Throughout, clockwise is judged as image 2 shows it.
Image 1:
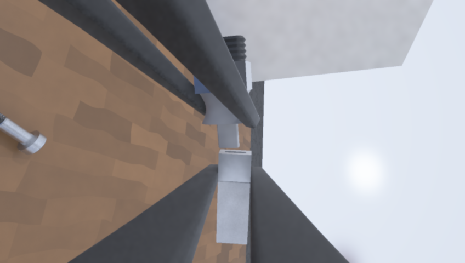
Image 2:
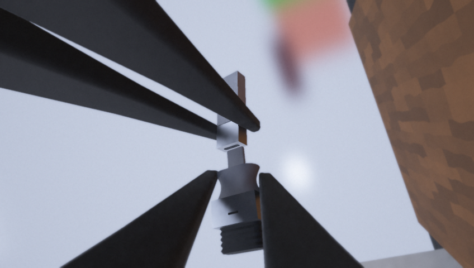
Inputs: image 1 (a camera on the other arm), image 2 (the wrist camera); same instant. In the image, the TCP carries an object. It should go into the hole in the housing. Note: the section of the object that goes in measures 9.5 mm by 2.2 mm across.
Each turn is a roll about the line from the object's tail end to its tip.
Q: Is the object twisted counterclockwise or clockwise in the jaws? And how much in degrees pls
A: counterclockwise, 28.8 deg
